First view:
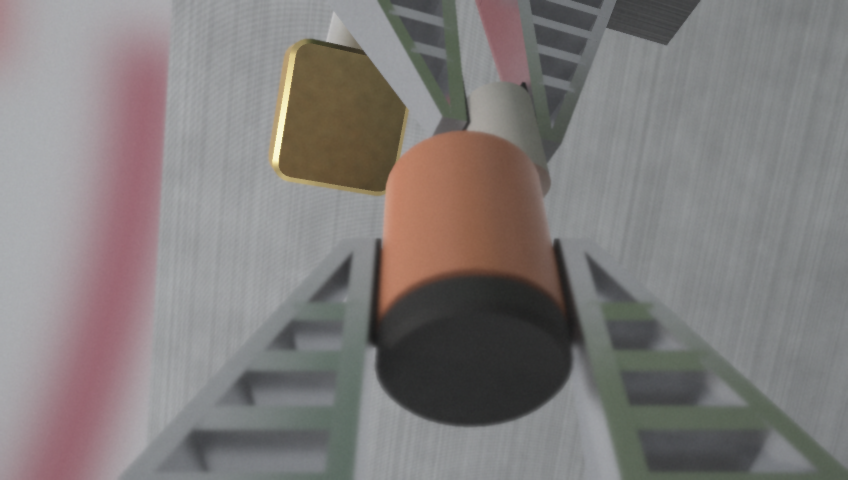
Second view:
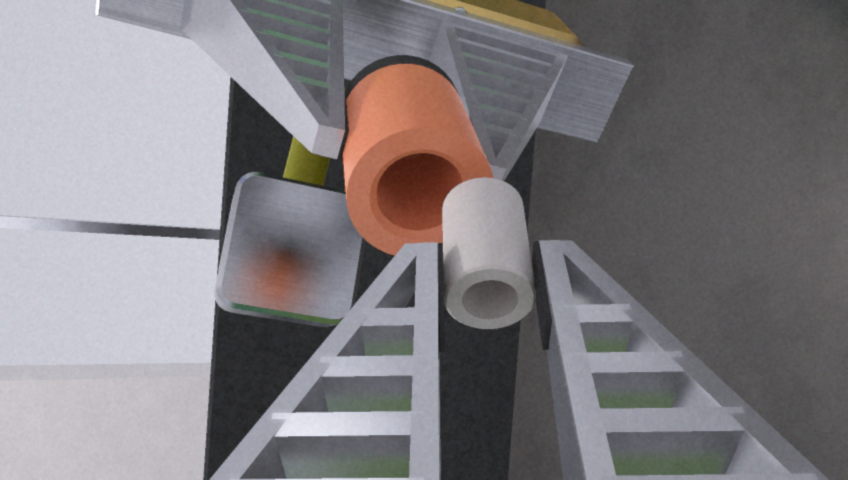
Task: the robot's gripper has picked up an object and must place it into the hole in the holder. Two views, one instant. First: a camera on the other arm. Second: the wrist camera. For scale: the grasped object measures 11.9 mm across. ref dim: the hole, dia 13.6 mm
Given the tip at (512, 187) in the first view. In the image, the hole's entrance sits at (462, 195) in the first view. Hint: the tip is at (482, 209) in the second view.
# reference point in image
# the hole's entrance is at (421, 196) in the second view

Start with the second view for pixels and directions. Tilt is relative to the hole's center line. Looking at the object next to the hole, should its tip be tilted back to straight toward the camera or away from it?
Its tip should be tilted back away from the camera.

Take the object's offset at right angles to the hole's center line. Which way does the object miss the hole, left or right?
right

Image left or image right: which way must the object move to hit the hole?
Image left

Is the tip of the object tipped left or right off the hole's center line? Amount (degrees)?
10° right

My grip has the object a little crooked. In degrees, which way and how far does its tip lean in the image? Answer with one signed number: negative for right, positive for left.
-10°
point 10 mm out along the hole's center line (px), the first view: (460, 156)
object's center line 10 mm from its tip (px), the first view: (503, 142)
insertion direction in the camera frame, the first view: [0.00, 0.67, -0.74]
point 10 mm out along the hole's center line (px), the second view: (429, 231)
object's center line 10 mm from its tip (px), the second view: (486, 256)
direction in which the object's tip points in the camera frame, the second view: [0.01, -0.66, 0.75]
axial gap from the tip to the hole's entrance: 5 mm
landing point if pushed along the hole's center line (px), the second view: (476, 192)
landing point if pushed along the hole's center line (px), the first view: (516, 210)

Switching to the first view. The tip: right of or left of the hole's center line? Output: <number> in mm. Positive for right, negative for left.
8

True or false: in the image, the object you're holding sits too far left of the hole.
False
